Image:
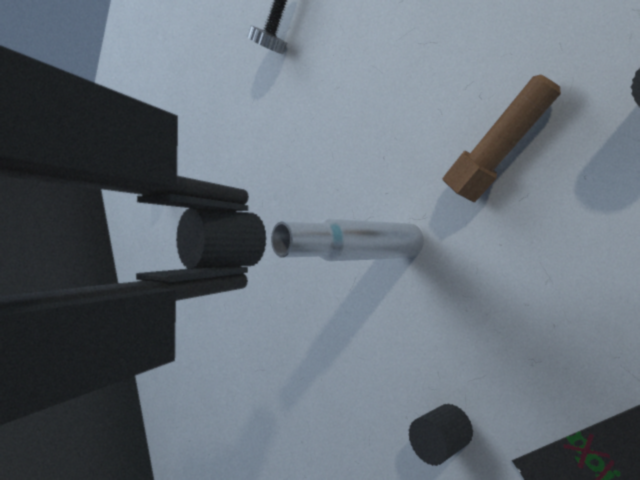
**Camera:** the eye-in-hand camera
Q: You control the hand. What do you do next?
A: Swing the held object's rear end 4° further from the camera, pivoting on its leading end. Then push it straight on.
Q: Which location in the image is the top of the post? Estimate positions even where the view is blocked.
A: [281, 239]
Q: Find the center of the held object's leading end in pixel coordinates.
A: [250, 239]
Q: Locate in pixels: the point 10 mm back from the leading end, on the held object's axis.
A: [220, 238]
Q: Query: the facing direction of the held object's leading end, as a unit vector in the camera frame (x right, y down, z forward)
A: [0.70, 0.01, 0.71]
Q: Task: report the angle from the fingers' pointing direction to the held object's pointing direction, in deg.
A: 19°
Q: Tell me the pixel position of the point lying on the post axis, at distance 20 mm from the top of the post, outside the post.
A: [224, 238]
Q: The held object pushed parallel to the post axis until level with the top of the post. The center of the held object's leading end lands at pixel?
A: [281, 239]
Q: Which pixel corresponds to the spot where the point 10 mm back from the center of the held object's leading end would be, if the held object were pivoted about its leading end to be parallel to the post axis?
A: [219, 239]
